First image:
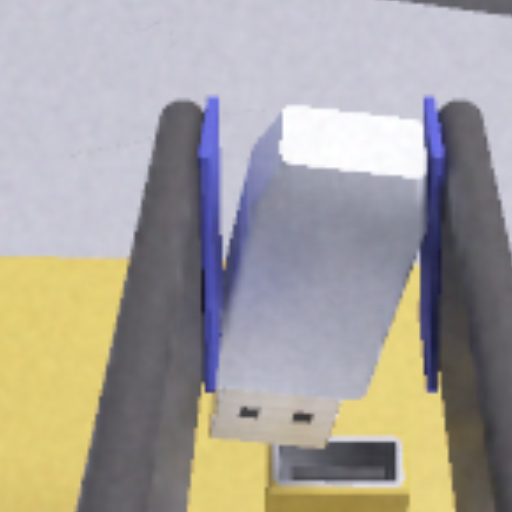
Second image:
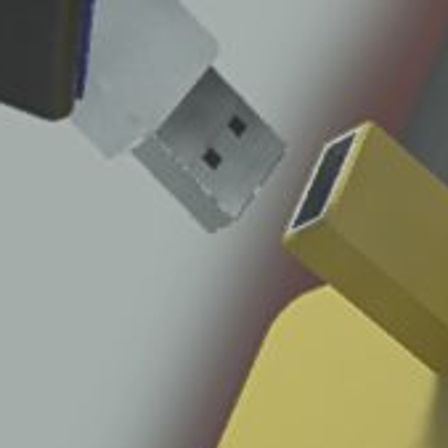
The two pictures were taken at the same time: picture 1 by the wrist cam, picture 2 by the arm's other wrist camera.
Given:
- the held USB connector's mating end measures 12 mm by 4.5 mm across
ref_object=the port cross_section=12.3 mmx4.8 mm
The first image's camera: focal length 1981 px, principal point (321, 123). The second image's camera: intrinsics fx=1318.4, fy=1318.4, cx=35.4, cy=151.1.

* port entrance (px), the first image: (338, 461)
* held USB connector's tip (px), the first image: (267, 425)
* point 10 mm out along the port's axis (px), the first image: (343, 411)
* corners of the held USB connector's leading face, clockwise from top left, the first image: (209, 401), (325, 412), (325, 450), (207, 439)
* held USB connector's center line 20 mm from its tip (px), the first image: (300, 315)
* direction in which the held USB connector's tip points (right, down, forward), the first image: [-0.18, 0.63, 0.75]
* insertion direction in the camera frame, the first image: [-0.04, 0.64, 0.77]
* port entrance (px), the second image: (324, 180)
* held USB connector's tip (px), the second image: (250, 190)
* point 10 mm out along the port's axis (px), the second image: (254, 120)
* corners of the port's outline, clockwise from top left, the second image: (328, 147), (358, 131), (321, 216), (290, 230)
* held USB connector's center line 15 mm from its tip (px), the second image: (147, 83)
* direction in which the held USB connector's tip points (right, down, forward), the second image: [0.70, 0.71, 0.10]
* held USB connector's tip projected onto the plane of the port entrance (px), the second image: (301, 233)
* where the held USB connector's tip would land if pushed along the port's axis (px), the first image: (266, 460)
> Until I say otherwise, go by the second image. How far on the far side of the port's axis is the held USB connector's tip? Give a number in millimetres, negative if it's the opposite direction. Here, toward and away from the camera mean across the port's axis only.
-5
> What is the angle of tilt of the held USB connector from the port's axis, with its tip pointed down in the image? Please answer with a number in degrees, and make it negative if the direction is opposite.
6
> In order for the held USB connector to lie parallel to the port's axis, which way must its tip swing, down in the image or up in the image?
up
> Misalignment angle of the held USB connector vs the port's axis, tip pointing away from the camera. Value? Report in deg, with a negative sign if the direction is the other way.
-5
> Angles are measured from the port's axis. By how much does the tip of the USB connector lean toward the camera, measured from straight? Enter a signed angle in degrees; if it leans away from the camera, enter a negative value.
5°
